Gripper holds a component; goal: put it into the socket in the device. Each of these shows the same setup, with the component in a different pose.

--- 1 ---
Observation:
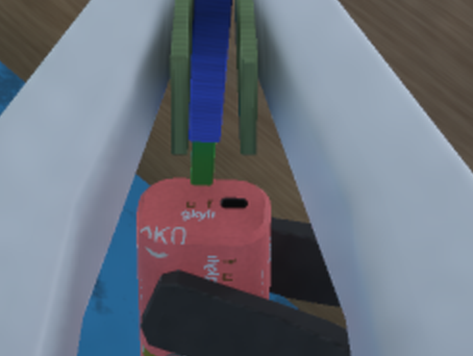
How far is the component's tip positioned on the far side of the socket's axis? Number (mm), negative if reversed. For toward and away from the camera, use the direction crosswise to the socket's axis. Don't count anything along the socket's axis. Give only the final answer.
2.5
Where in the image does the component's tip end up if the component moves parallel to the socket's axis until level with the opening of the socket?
(201, 192)

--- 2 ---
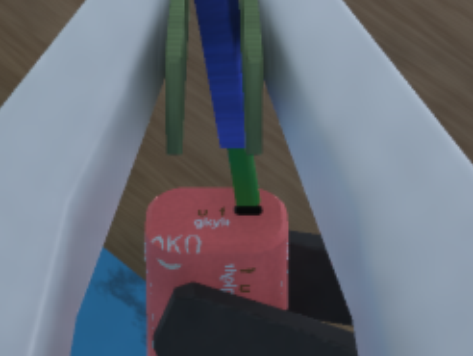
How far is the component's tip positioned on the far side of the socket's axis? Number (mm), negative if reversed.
0.0
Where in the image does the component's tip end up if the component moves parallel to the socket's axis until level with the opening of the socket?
(248, 209)
